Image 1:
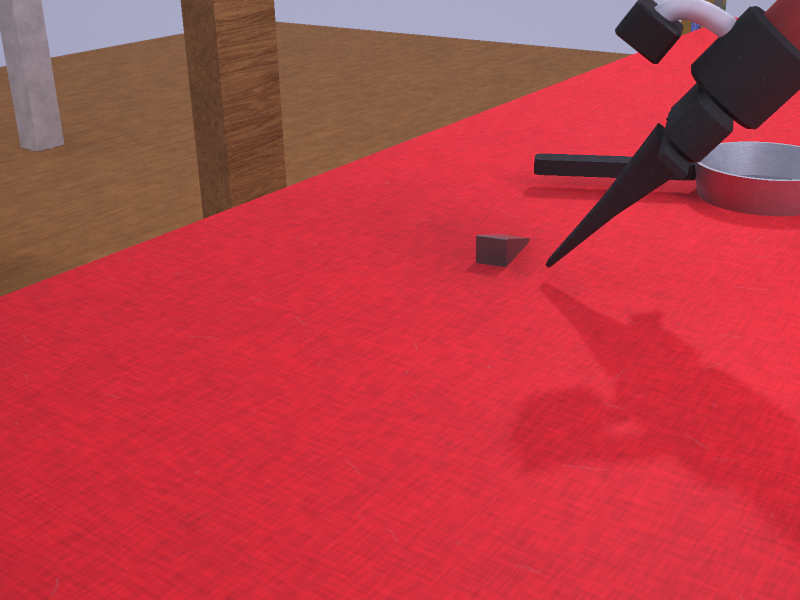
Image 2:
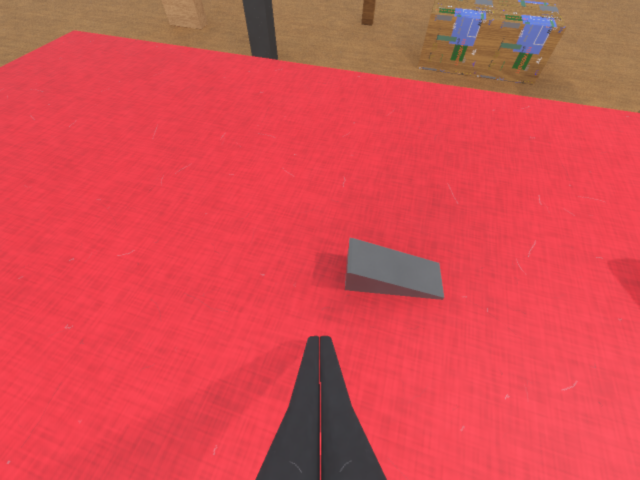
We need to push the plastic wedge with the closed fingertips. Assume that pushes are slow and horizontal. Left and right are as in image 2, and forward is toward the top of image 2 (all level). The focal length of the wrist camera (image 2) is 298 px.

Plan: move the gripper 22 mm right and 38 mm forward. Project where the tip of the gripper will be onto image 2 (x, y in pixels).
[358, 273]

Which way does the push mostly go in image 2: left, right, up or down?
up

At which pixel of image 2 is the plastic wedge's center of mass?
[382, 270]

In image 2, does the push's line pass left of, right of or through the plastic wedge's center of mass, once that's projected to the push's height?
Left of it

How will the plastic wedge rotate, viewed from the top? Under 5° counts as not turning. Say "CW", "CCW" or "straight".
CW
